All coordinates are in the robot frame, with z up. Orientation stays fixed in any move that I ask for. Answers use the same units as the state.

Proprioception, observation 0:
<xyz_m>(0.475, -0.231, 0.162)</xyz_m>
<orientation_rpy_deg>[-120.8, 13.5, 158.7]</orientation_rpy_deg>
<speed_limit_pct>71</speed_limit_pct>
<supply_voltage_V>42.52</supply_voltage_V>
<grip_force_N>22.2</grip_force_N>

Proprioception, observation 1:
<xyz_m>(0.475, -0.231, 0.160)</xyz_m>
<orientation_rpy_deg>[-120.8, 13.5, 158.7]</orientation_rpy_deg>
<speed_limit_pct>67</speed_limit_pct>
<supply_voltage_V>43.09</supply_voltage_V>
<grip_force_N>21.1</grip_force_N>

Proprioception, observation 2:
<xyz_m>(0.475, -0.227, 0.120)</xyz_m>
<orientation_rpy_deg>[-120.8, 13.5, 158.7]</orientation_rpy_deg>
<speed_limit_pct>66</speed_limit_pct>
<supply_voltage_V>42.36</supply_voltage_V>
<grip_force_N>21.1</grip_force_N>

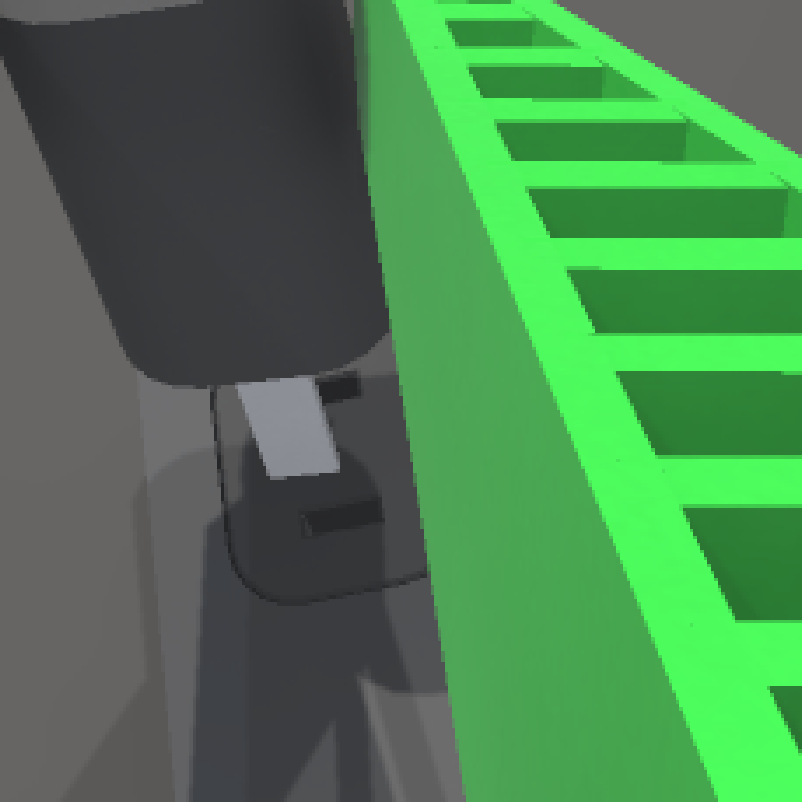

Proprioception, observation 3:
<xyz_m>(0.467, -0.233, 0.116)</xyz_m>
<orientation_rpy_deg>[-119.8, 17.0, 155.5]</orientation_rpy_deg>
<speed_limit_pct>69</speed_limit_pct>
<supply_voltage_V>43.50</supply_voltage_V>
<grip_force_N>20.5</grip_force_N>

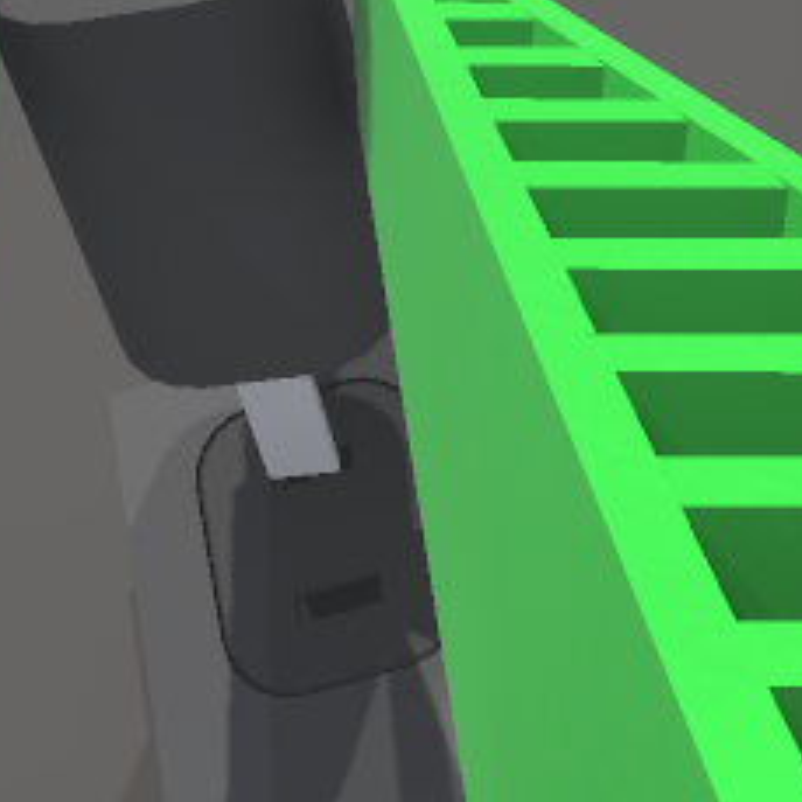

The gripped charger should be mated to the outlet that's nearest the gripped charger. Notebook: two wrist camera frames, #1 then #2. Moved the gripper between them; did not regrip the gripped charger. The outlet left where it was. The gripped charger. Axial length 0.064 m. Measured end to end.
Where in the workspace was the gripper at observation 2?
(0.475, -0.227, 0.120)

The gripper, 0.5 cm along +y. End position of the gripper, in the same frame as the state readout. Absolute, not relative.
(0.467, -0.228, 0.116)

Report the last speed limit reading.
69%
